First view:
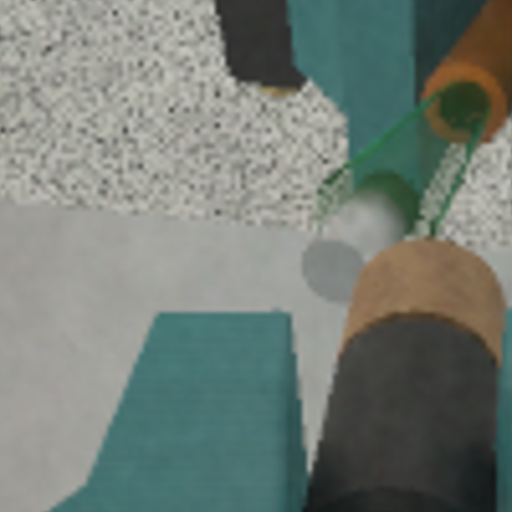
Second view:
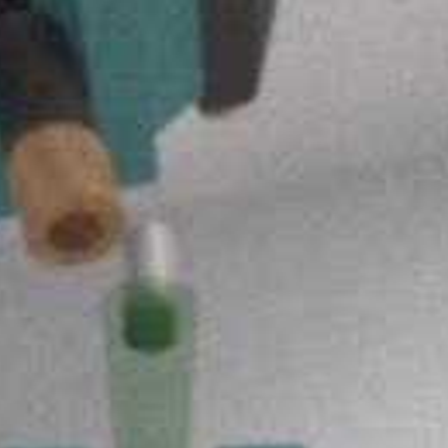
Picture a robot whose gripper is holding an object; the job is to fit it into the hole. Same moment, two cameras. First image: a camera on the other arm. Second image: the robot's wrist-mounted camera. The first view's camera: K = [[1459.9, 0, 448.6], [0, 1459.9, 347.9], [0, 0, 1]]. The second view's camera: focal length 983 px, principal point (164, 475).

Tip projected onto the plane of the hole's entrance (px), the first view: (329, 293)
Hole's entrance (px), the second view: (75, 232)
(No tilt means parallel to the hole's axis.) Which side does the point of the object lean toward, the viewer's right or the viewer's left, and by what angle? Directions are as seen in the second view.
The viewer's right, 13°
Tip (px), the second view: (148, 238)
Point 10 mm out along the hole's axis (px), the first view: (439, 228)
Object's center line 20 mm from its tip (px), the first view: (432, 146)
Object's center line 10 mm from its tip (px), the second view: (150, 336)
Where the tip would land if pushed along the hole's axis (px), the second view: (141, 215)
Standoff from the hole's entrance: 2.6 mm
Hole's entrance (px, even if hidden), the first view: (428, 307)
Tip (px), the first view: (334, 271)
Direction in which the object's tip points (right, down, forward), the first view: [-0.28, 0.49, -0.83]
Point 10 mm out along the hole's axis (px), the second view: (101, 324)
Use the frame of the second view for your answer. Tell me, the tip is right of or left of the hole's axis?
Right
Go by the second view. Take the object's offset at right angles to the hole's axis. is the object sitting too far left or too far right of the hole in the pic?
too far right
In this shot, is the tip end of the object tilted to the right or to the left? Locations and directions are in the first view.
It's tilted to the left.
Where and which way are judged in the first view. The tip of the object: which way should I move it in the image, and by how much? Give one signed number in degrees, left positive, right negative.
-13°
